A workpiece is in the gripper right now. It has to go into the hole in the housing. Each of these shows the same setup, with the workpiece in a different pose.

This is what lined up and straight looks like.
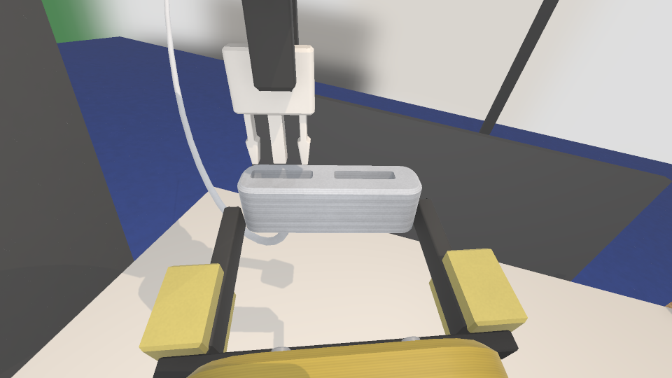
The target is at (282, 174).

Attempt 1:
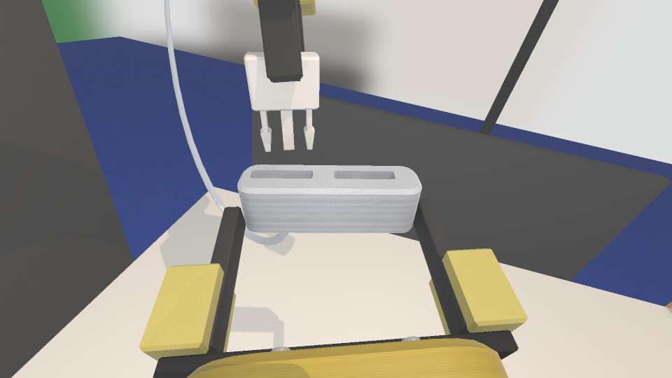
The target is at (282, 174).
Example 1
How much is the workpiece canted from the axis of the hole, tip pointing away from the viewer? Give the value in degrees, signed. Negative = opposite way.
+5.4

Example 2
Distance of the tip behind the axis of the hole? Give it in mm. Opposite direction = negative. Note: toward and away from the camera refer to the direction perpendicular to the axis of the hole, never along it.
+23

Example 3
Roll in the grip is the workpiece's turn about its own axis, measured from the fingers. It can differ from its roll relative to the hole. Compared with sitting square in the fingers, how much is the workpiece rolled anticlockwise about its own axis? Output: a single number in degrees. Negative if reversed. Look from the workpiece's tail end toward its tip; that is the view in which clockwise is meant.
+9.9
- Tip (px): (289, 147)
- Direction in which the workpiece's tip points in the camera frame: [-0.05, 0.75, 0.66]

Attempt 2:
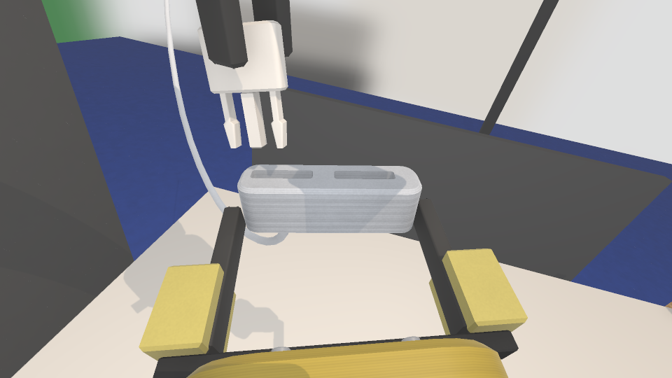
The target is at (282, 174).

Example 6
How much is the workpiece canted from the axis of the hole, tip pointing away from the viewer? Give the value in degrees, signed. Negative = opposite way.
-13.4

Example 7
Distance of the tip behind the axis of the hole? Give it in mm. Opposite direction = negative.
+4

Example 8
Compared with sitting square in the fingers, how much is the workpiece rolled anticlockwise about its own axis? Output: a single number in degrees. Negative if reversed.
+25.8
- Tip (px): (258, 146)
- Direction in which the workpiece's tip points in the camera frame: [0.05, 0.92, 0.40]

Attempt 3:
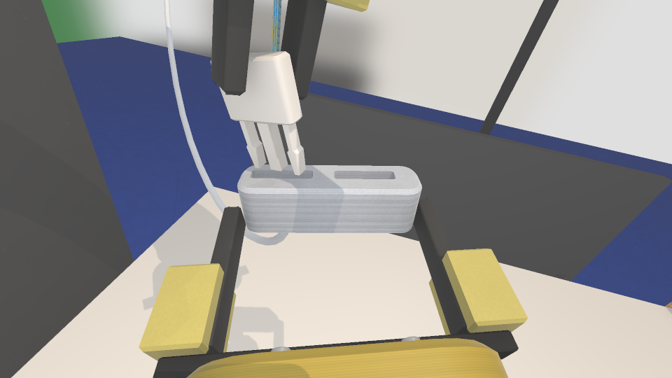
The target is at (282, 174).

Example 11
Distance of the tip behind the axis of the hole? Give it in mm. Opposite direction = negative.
-2

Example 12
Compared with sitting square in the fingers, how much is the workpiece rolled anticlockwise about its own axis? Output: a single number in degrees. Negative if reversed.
+26.3
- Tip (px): (279, 168)
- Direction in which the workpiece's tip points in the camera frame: [0.12, 0.80, 0.59]

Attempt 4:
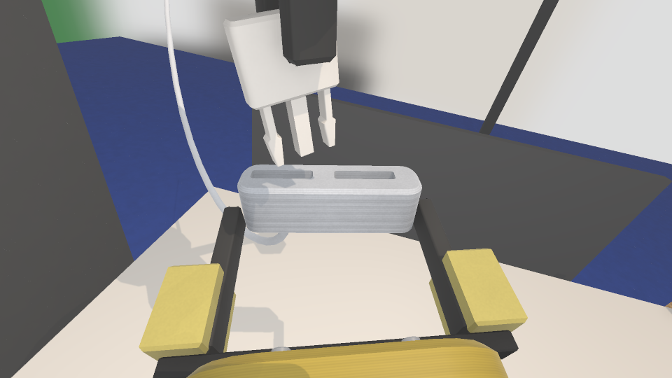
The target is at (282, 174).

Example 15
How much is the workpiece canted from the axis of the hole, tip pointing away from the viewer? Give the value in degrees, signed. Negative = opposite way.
+4.0

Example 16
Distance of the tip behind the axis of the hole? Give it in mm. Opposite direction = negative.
-14

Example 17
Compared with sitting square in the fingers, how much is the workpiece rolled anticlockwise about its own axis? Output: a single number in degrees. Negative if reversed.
-3.1
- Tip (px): (304, 152)
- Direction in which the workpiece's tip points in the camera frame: [0.07, 0.75, 0.66]

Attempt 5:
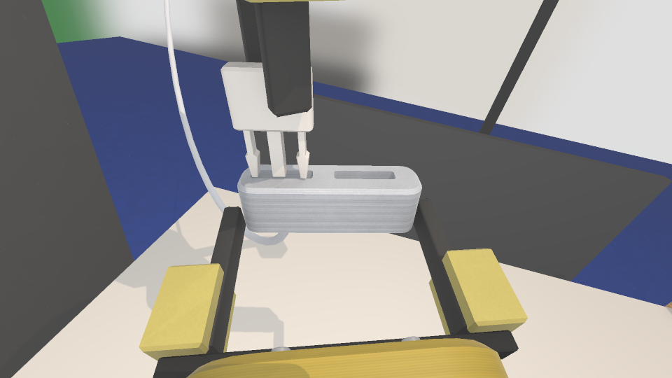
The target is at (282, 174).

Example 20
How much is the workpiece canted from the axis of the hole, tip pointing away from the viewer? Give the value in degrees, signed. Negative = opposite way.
+2.0

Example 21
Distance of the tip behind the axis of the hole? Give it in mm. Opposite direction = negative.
-2

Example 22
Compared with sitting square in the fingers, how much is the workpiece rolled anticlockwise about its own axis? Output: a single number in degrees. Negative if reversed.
-28.5
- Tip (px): (280, 174)
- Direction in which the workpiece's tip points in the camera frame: [-0.02, 0.78, 0.62]

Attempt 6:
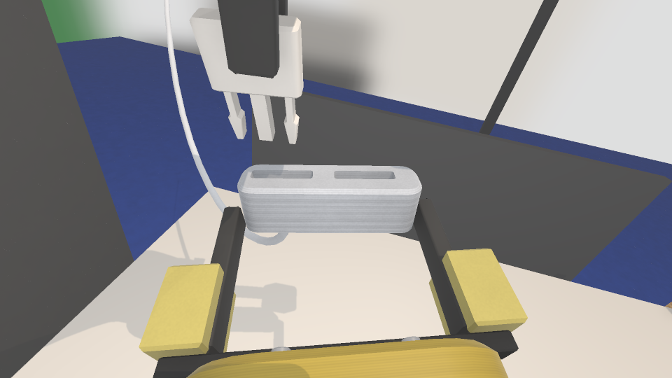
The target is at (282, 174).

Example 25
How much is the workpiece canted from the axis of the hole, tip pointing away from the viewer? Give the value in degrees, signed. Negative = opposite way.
+17.3

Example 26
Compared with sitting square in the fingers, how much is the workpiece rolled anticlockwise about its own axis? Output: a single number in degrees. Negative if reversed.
-2.6
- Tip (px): (267, 136)
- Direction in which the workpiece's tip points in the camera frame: [-0.06, 0.59, 0.80]

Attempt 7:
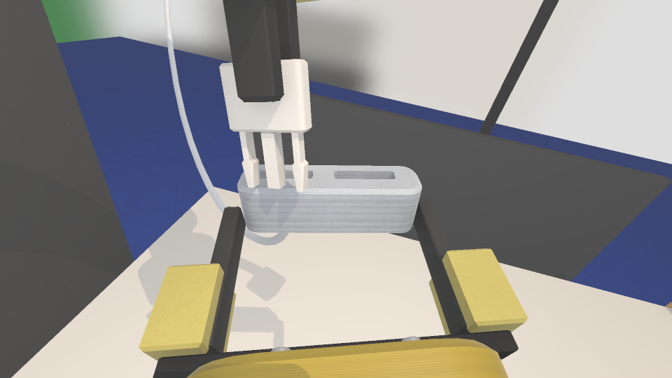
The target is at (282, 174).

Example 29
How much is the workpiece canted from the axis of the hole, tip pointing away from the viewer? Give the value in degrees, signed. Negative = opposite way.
-14.8

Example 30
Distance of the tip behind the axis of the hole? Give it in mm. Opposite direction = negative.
-15

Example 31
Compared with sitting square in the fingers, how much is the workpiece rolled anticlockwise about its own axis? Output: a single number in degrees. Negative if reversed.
0.0
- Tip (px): (277, 187)
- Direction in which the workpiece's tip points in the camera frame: [0.03, 0.93, 0.37]
